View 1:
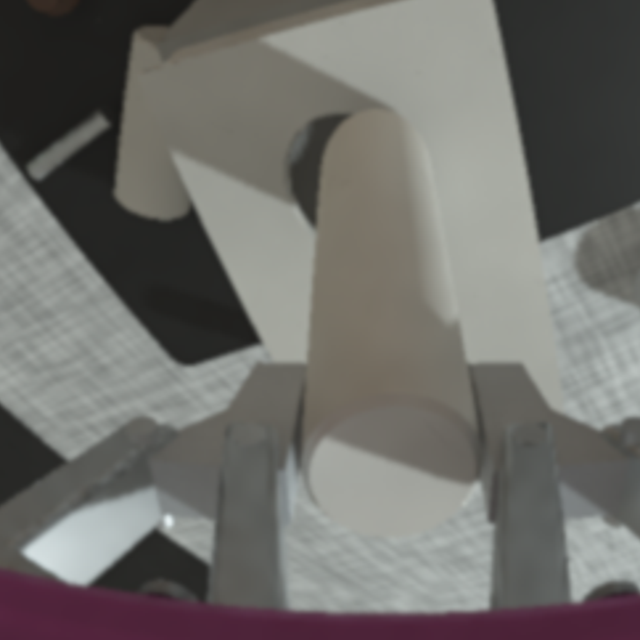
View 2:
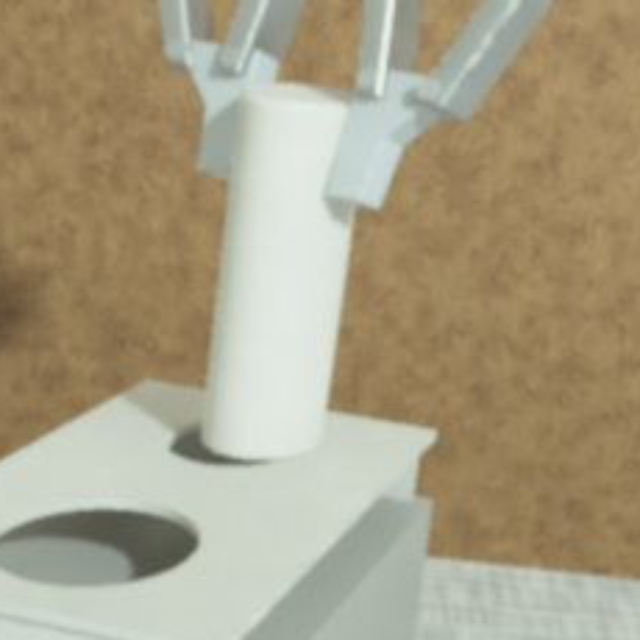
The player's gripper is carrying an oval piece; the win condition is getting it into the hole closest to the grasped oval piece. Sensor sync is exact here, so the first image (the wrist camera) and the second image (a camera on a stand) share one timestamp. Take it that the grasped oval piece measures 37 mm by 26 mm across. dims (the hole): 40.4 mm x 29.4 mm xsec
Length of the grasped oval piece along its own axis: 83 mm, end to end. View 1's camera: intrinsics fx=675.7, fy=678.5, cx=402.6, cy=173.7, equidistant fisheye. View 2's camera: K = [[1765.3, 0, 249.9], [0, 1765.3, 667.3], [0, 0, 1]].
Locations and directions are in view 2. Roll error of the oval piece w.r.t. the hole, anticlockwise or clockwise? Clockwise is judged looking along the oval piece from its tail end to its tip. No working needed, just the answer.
Clockwise
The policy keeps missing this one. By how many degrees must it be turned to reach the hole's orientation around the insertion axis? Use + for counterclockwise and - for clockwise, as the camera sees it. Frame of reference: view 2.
15°
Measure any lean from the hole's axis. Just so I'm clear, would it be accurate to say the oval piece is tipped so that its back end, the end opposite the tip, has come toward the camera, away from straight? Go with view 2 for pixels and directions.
Yes
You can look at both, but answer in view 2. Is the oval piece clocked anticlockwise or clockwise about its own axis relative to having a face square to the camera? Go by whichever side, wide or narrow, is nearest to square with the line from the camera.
Clockwise
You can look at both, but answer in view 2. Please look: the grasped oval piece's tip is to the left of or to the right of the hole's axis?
Right
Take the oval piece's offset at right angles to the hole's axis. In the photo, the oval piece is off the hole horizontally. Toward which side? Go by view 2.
The right side
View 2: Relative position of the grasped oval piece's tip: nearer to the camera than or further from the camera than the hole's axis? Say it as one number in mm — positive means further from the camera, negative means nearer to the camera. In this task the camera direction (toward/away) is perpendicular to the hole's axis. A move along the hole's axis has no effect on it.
0.3
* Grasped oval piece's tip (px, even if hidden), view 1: [376, 177]
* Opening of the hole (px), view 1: [351, 190]
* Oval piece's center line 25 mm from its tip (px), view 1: [379, 240]
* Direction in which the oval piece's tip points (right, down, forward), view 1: [-0.06, -0.51, 0.86]
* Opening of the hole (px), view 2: [231, 441]
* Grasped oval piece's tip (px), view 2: [261, 441]
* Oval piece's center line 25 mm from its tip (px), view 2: [274, 342]
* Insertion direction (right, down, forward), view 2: [-0.09, 0.91, 0.40]
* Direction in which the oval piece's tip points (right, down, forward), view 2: [-0.12, 0.89, 0.43]
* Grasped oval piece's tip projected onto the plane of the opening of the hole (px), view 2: [261, 444]
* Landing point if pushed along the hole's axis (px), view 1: [376, 175]
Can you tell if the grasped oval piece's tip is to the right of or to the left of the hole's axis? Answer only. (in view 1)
Right
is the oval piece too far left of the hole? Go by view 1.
no
